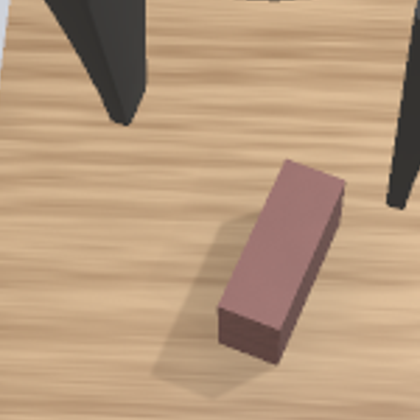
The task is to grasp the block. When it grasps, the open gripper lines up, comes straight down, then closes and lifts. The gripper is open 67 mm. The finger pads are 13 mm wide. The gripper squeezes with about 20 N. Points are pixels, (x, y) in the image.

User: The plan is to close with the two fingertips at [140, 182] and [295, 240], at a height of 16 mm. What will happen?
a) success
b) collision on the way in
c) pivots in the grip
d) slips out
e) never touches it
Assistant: b
